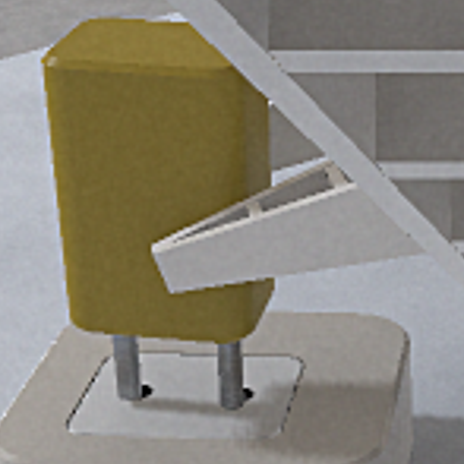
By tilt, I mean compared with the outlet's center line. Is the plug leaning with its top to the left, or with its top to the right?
Top to the right
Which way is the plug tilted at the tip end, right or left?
Left
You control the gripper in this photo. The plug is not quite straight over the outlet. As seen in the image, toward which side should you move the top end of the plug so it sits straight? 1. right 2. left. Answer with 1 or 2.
2
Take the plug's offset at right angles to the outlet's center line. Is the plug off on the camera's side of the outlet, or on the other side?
the camera's side
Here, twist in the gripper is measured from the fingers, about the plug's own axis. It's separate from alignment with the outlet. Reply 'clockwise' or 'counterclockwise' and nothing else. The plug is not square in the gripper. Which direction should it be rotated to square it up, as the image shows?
counterclockwise
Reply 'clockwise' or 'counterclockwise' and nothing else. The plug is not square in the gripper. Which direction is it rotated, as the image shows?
clockwise
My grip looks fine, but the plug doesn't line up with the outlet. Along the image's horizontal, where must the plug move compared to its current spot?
To the right of it.
